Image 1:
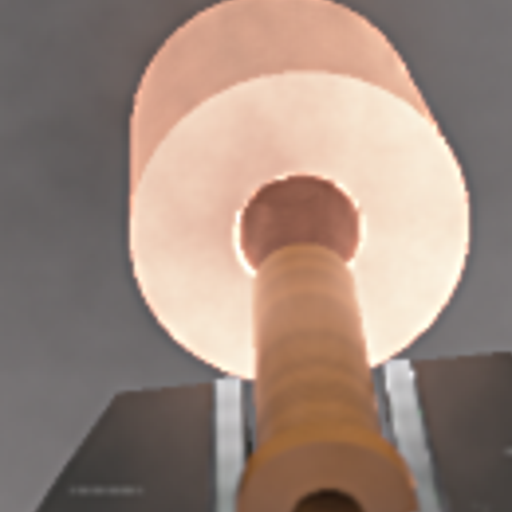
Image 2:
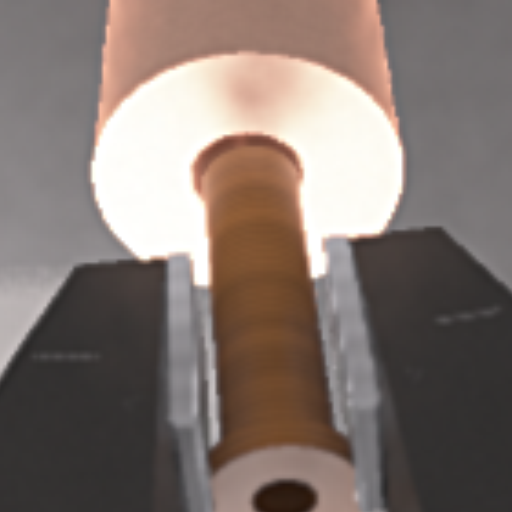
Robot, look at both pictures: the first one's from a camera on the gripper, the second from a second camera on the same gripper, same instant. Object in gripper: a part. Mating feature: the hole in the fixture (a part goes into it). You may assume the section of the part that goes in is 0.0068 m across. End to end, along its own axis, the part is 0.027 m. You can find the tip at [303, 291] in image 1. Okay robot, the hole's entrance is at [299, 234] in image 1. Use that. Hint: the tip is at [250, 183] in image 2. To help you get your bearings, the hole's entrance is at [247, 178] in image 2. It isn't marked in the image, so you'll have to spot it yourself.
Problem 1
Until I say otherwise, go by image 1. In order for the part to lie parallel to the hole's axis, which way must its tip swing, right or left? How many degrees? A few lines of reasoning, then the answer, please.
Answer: Tip at [303, 291]
20 mm back along its center line: [319, 445]
If it were straight, that would be at [338, 443]
The difference has a component of 18.2 px left
At about 18.7 px/mm, that's 18.2 / 18.7 = 1.0 mm
Its rear end leans asin(1.0 / 20) = 3° that way, so its tip points right
Final answer: 3 degrees left
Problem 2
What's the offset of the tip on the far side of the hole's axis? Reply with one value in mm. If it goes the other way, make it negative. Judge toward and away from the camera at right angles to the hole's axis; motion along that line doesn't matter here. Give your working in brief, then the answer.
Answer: Image 1: tip at [303, 291], hole at [299, 234]
Image 2: tip at [250, 183], hole at [247, 178]
Let g be the gap along the axis, d the offset away from image 1's camera, and s the offset to the right in image 1
s ≈ -0.6 mm
In image 1 it looks 3.7 mm out along the axis: 0.39 g + 0.92 d + 0.01 s = 3.7
In image 2 it looks 0.3 mm out along the axis: 0.65 g - 0.75 d + 0.13 s = 0.3
Solving: g = 3.5 mm, d = 2.5 mm
Final answer: +2.5
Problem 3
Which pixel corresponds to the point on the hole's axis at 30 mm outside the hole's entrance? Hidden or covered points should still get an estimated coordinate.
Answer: [355, 462]
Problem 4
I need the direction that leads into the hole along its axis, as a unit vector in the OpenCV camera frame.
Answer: [-0.03, -0.37, 0.93]
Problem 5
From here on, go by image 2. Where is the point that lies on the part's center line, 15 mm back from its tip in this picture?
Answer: [267, 338]
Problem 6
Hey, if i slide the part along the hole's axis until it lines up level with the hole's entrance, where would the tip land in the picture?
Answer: [249, 151]
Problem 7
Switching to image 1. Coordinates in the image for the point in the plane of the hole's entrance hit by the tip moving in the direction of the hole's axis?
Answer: [298, 269]
